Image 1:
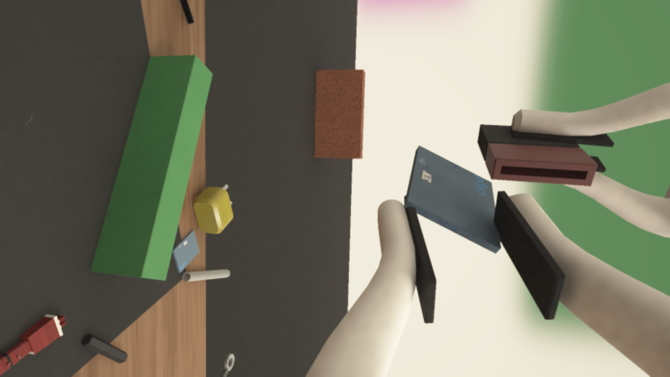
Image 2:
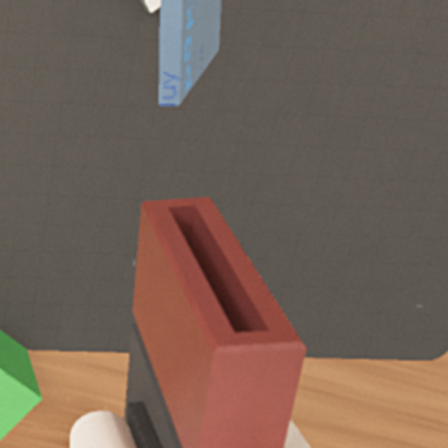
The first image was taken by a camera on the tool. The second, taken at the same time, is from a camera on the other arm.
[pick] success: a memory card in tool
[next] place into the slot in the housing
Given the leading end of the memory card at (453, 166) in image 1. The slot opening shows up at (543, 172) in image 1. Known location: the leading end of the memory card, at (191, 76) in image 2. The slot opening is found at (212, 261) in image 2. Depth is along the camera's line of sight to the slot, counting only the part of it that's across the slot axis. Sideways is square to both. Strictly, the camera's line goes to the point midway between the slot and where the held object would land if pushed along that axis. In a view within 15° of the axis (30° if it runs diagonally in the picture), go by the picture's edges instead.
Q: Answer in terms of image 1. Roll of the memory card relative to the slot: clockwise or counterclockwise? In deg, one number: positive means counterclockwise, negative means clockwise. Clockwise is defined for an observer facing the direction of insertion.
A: -24
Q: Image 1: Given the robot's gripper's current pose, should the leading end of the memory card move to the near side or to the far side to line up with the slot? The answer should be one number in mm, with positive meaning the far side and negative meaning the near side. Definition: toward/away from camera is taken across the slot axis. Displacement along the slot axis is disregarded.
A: 17.0
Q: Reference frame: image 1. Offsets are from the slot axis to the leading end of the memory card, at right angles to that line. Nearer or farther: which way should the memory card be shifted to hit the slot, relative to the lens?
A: Farther
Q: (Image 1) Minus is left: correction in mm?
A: 22.4 mm
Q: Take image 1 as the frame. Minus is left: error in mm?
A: -22.4 mm
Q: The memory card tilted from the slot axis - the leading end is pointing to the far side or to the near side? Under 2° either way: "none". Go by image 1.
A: none
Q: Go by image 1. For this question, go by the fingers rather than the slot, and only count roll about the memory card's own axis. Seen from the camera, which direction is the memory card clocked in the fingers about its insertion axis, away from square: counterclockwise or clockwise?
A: clockwise
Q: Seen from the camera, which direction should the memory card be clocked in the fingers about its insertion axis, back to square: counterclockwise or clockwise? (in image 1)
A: counterclockwise
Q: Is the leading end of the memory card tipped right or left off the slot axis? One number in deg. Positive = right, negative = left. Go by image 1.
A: 5
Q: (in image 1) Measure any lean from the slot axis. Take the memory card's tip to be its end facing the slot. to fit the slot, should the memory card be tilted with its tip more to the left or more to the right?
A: left
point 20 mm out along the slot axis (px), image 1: (563, 203)
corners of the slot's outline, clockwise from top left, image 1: (501, 165), (588, 171), (585, 179), (500, 174)
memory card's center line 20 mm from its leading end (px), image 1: (452, 200)
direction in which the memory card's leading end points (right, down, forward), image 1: [0.25, -0.49, 0.83]
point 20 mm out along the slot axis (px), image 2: (244, 35)
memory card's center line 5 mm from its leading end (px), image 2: (192, 29)
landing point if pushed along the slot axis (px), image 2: (183, 149)
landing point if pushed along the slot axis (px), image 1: (451, 155)
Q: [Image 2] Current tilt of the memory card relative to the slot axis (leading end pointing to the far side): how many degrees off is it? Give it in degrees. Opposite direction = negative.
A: -3
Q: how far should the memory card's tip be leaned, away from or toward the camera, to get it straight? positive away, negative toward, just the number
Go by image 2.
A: +3°
